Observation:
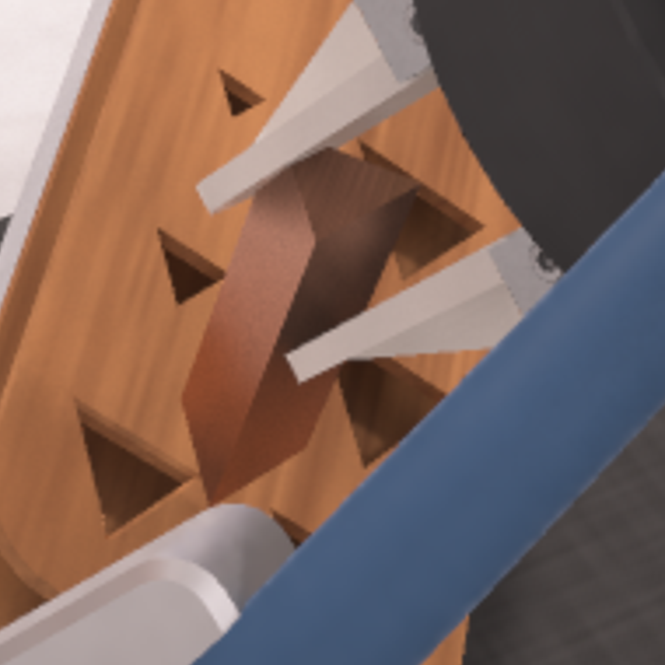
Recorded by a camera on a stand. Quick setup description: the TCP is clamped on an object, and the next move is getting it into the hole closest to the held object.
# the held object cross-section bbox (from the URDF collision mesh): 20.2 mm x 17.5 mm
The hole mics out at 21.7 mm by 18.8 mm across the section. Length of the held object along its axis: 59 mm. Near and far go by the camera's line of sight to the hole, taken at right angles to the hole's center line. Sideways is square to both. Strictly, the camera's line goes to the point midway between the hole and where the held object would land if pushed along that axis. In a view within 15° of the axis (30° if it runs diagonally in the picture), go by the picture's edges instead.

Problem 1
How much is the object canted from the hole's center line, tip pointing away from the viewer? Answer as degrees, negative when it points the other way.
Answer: 11
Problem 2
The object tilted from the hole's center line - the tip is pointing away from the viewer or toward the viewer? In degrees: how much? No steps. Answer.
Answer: 11° away
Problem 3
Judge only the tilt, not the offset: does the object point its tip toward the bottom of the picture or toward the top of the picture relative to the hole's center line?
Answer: down
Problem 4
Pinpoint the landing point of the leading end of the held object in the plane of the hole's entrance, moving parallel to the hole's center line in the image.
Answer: [174, 498]
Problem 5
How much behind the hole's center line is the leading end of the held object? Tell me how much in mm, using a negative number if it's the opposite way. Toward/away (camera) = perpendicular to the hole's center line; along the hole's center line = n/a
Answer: 3.8
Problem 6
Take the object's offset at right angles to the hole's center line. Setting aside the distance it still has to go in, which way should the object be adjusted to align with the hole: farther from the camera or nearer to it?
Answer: Nearer
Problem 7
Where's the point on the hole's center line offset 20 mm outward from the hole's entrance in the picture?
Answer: [203, 408]
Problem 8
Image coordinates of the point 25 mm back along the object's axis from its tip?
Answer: [274, 345]
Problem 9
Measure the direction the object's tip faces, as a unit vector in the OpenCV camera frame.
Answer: [-0.25, 0.62, 0.75]
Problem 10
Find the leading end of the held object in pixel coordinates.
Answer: [232, 451]
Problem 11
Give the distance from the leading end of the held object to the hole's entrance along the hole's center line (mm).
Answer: 15.5
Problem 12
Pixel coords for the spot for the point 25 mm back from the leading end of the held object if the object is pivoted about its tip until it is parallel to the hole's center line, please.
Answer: [332, 369]
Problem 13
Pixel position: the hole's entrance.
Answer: [129, 471]
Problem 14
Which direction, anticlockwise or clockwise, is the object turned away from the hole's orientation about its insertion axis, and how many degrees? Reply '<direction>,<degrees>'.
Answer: clockwise,5
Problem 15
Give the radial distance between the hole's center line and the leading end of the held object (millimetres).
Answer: 8.4
